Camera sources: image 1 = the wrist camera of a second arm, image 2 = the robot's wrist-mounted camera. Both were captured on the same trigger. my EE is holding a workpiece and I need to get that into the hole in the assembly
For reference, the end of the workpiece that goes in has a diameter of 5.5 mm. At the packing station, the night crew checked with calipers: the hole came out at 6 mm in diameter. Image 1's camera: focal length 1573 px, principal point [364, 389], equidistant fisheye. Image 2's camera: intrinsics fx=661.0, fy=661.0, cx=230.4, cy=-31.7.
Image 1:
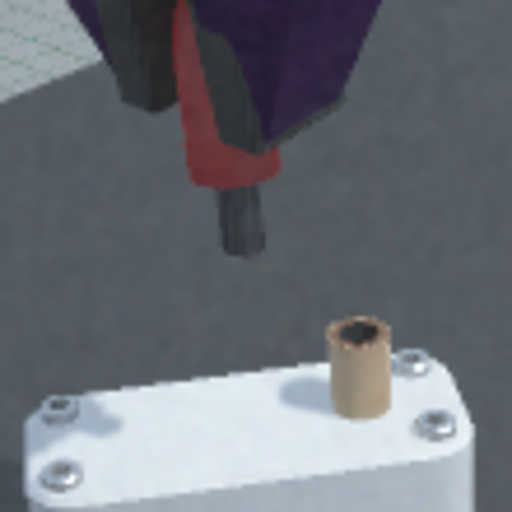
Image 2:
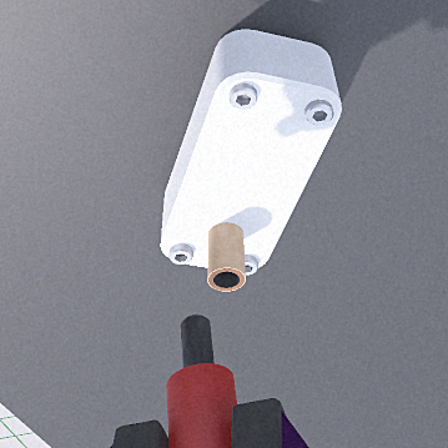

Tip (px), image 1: [244, 253]
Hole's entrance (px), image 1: [358, 332]
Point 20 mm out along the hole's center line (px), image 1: [352, 205]
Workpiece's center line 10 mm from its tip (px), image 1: [236, 179]
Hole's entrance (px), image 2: [226, 279]
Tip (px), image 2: [194, 320]
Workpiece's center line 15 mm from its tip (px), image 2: [202, 407]
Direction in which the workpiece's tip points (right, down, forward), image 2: [-0.13, -0.51, 0.85]
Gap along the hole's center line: 20.4 mm
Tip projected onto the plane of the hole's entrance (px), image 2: [197, 227]
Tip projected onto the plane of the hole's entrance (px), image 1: [256, 388]
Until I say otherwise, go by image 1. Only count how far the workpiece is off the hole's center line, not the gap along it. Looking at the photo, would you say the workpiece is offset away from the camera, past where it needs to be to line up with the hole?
No
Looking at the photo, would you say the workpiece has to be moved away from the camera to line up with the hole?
Yes
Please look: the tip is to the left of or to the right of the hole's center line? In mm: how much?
Left, 14.4 mm
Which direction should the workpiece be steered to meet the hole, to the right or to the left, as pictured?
It should be steered to the right.
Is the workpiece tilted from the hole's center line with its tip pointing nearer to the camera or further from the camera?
Nearer
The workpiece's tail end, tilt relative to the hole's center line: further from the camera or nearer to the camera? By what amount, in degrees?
Further, 6 deg
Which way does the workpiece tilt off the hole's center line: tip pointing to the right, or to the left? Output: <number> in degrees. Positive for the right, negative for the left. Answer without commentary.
2
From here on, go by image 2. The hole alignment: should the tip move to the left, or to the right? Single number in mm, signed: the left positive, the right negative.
-6.4
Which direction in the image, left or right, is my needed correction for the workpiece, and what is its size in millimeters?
Right, 6.4 mm
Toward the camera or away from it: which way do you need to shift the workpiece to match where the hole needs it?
Away
